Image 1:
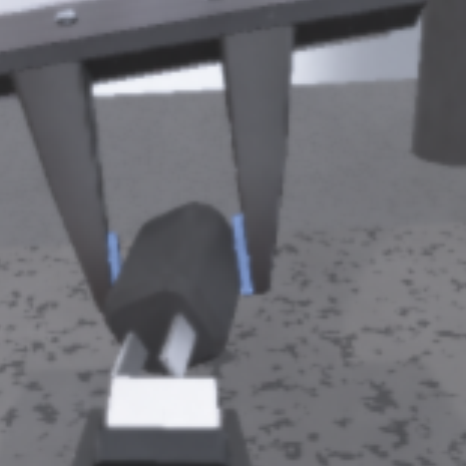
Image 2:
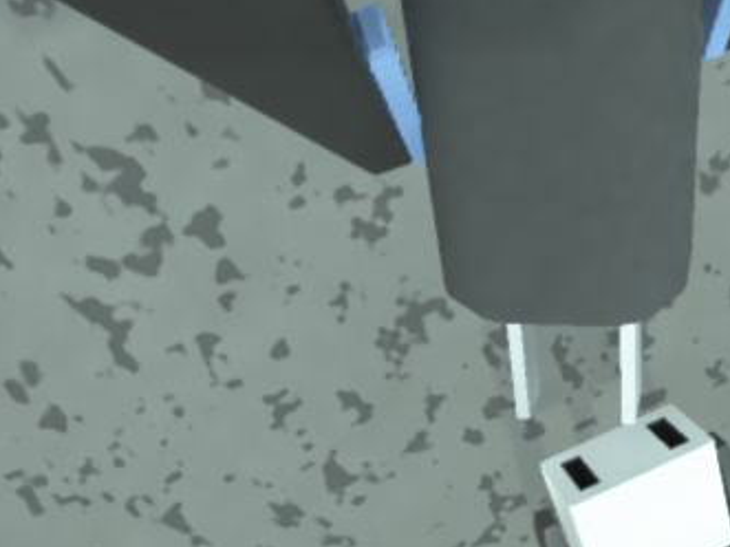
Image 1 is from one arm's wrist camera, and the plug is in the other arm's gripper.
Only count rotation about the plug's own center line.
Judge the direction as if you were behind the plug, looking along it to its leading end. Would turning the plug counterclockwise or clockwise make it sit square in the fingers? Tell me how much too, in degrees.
22.3 deg counterclockwise
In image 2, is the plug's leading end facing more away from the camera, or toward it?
Away
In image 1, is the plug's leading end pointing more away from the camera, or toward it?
Toward
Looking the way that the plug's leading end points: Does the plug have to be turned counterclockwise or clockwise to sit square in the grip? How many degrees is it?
22.3 deg counterclockwise
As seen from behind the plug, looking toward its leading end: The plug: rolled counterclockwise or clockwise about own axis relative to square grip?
Clockwise
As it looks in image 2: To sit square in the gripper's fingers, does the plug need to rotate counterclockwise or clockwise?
Counterclockwise
